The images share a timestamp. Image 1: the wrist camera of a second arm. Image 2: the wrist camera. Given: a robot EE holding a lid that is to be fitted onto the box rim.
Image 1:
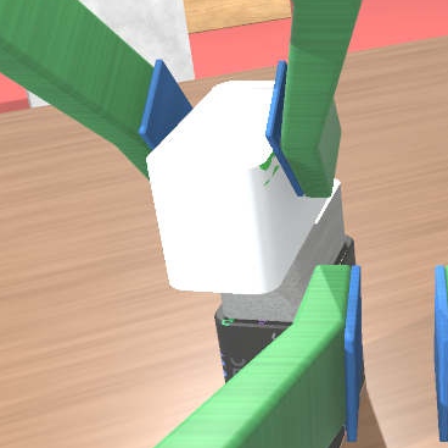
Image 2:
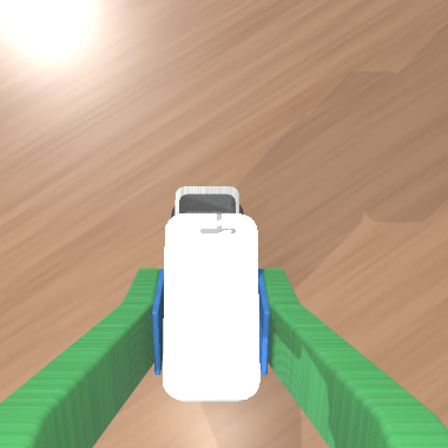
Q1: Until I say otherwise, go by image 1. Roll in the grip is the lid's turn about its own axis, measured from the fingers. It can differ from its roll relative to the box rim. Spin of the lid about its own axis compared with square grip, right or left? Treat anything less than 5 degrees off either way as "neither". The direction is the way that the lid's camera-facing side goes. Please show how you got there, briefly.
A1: Across its bottom, its midline runs from [202, 235] to [305, 240]
Square in the fingers, that would run from [202, 235] to [305, 240]
So it's rolled about 0°
Answer: neither

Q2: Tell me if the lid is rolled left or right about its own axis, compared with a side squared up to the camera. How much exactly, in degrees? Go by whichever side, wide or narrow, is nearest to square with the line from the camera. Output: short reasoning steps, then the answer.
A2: Across its bottom, its midline runs from [202, 235] to [305, 240]
Square to the camera, that would run from [199, 244] to [307, 230]
So it's rolled about 21° left
Answer: Left, 21 degrees

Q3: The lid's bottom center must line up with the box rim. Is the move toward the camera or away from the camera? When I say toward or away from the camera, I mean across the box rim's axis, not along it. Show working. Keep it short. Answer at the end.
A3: Image 1: bottom at [253, 237], box rim at [280, 214]
Image 2: bottom at [210, 319], box rim at [207, 252]
Let g be the gap along the axis, d the offset away from image 1's camera, and s the offset to the right in image 1
s ≈ -7.4 mm
In image 1 it looks -4.8 mm out along the axis: 0.91 g + 0.42 d + 0.01 s = -4.8
In image 2 it looks -21.7 mm out along the axis: 0.28 g + 0.91 d + 0.31 s = -21.7
Solving: g = 5.4 mm, d = -23.0 mm
Answer: Away

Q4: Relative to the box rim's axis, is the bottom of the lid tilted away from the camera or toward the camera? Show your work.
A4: If it were straight, the lid would be seen about 64° from end-on
It's seen about 62° from end-on
Its upper end leans 64 - 62 = 2° toward the camera, so its bottom points away from the camera
Answer: Away
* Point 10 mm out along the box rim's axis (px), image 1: [276, 179]
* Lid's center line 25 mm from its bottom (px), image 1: [240, 140]
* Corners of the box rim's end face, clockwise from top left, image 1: [267, 176], [342, 178], [296, 258], [209, 254]
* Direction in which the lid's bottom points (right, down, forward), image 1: [0.05, 0.85, 0.52]
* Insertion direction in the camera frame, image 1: [0.05, 0.87, 0.49]
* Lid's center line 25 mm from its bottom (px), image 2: [211, 306]
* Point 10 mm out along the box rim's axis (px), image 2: [207, 243]
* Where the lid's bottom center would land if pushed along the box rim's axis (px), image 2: [210, 322]
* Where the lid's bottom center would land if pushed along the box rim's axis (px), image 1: [256, 257]

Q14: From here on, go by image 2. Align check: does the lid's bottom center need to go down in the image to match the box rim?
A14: No
